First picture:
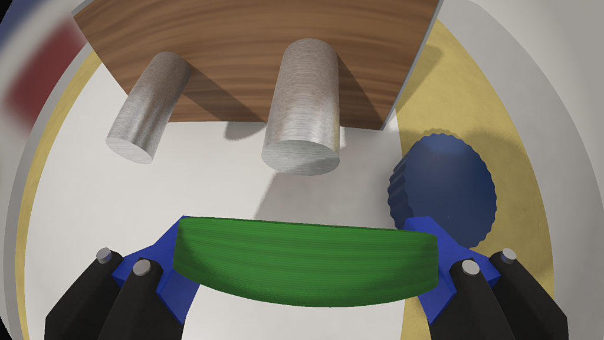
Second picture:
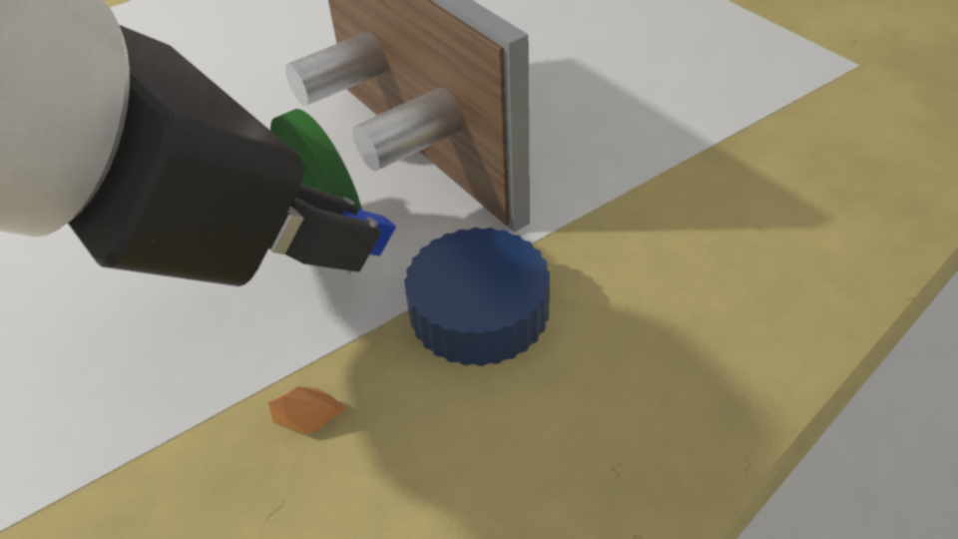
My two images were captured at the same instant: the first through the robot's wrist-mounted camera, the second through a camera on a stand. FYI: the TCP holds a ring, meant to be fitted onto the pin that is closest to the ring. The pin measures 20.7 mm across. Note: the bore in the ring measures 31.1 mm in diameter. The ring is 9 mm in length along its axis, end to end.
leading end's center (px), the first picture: (307,243)
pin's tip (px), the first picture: (300,160)
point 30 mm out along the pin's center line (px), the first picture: (290,280)
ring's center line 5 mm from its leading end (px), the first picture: (306,263)
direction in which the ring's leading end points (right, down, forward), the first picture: [0.07, -0.91, 0.41]
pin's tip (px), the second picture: (365,148)
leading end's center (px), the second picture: (326,177)
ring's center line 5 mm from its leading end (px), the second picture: (315,182)
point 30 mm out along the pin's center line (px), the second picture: (301,178)
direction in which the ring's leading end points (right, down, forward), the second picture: [0.80, -0.45, 0.39]
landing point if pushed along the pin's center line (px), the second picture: (370,156)
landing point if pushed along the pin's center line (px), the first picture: (312,165)

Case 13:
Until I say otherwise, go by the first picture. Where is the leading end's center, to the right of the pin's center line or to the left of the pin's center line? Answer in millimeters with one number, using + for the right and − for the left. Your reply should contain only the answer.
3

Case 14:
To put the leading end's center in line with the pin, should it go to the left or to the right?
left

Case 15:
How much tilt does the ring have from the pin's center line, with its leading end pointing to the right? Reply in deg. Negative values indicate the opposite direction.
0

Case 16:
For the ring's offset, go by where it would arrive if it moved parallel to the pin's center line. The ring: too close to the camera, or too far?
Too far

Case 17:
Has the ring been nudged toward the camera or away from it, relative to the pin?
Away from it
